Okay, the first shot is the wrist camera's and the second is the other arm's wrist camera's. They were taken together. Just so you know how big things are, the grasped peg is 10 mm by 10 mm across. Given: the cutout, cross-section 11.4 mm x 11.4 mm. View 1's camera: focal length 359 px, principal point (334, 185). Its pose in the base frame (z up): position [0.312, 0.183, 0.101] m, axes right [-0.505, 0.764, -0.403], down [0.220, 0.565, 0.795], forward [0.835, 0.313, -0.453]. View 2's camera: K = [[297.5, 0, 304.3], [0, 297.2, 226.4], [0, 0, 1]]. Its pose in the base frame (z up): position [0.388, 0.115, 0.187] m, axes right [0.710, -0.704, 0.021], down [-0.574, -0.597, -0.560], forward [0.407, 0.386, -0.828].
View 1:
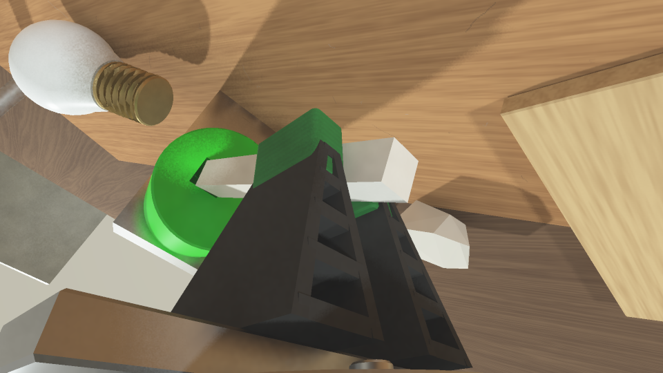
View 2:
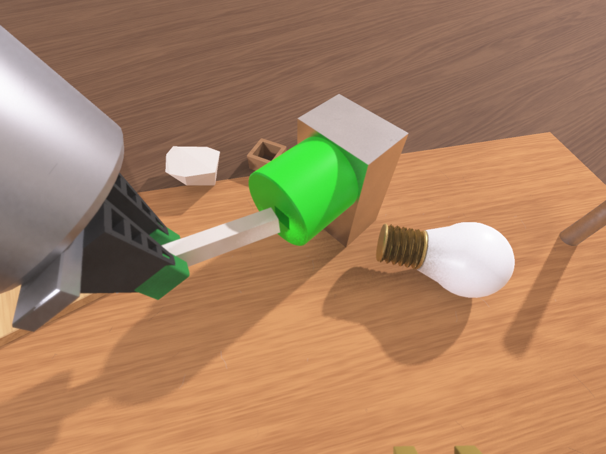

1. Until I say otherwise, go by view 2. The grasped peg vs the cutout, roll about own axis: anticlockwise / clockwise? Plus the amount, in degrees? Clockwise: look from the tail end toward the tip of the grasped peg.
anticlockwise, 11°
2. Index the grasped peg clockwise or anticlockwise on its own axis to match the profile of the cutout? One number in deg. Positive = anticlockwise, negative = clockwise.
-11
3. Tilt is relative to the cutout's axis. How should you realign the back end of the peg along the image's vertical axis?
Tilt it down
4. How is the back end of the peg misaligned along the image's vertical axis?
Tilted up
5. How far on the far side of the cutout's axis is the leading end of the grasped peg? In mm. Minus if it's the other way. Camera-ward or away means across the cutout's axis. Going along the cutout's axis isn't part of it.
-1.0
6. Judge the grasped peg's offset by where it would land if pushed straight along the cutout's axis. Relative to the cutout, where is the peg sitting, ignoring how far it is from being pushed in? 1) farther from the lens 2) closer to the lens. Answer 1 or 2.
2
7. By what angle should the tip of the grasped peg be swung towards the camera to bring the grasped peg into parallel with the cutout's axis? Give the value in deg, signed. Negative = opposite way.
-8
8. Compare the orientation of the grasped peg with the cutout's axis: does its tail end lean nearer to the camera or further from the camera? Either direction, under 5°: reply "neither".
further
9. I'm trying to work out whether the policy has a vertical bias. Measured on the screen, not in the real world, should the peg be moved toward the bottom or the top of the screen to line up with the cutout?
Bottom
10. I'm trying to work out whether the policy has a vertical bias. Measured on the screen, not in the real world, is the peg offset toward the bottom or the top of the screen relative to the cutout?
Top
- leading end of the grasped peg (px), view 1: (213, 179)
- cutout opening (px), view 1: (211, 177)
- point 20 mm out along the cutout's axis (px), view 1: (225, 163)
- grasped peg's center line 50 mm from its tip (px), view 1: (302, 175)
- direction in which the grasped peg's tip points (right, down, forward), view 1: [-0.71, 0.01, 0.70]
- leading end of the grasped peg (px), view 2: (275, 219)
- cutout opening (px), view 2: (282, 217)
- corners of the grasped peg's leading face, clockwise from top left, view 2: (270, 207), (278, 218), (280, 232), (273, 220)
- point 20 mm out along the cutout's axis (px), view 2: (253, 239)
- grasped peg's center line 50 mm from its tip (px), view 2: (180, 254)
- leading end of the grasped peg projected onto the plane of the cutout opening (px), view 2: (281, 215)
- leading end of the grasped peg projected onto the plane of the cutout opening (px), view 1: (210, 181)
